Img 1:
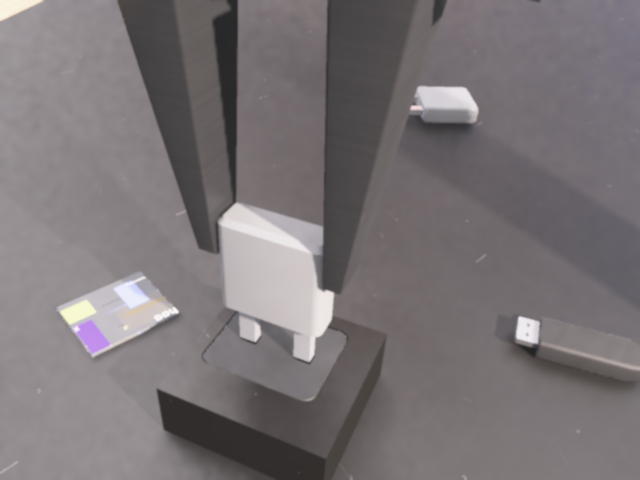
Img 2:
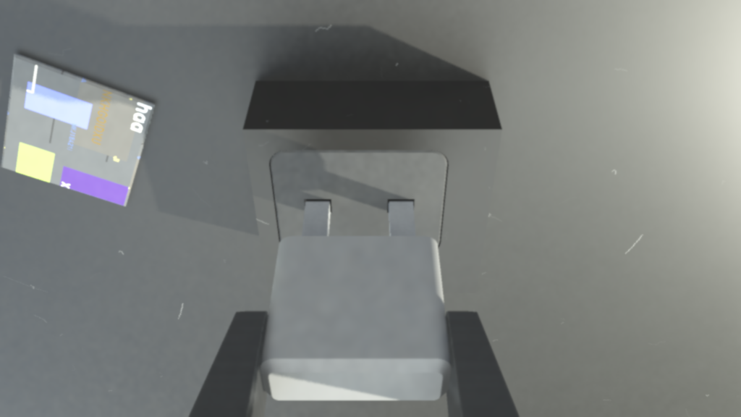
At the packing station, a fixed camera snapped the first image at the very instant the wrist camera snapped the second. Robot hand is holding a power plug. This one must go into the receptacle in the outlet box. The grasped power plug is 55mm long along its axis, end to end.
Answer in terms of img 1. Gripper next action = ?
It's lined up and straight, so slide it straight in.
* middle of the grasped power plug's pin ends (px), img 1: [276, 346]
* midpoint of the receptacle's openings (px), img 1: [276, 346]
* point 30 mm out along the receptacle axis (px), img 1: [276, 285]
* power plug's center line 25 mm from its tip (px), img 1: [276, 295]
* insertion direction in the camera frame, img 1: [-0.05, 0.80, 0.60]
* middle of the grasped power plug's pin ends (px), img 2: [359, 206]
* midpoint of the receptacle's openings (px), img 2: [359, 205]
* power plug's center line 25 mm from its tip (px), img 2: [358, 275]
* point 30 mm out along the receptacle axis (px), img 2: [357, 290]
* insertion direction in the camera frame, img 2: [0.00, -0.66, 0.75]
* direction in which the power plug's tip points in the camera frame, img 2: [0.00, -0.66, 0.75]
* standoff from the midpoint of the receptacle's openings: 0.1 mm
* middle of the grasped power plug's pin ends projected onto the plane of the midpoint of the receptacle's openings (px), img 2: [359, 205]
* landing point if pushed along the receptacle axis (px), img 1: [276, 346]
